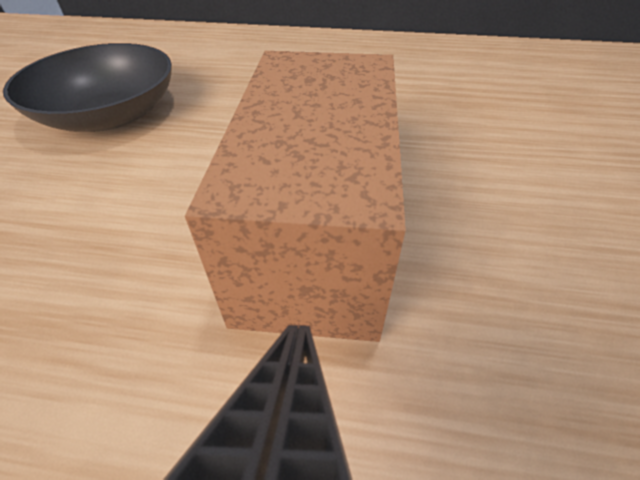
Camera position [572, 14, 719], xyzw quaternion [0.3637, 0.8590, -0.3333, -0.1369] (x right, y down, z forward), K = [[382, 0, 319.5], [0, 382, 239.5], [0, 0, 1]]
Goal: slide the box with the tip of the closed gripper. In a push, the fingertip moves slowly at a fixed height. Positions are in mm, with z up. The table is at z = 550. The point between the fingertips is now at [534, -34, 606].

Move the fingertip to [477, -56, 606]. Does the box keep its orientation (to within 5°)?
No.

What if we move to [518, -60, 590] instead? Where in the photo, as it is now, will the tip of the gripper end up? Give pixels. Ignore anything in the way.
[284, 289]

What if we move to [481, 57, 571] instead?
[593, 449]

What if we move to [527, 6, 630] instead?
[430, 371]

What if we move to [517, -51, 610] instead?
[300, 271]
